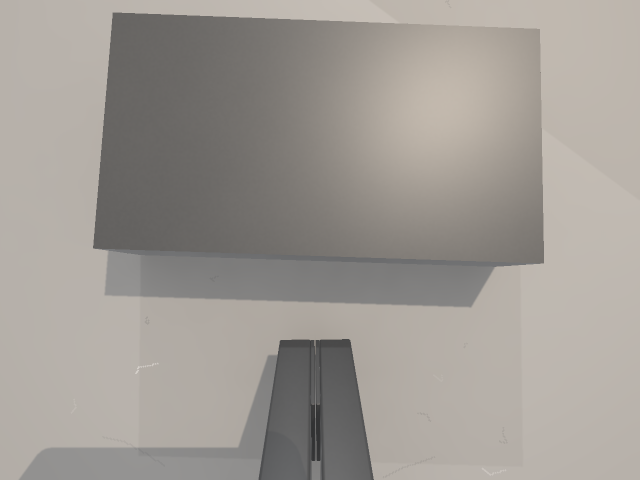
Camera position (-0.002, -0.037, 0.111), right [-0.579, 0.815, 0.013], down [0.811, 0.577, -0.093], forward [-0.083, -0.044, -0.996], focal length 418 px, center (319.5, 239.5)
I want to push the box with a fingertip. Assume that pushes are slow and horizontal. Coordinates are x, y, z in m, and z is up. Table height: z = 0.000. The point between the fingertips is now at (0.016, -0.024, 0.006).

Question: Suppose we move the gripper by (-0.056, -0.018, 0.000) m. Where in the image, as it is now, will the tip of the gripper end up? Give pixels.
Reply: (384, 145)

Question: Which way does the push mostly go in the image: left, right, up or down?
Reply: up

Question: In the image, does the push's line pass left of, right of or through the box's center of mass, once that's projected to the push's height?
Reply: Right of it

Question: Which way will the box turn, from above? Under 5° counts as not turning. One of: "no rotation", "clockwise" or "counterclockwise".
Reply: counterclockwise
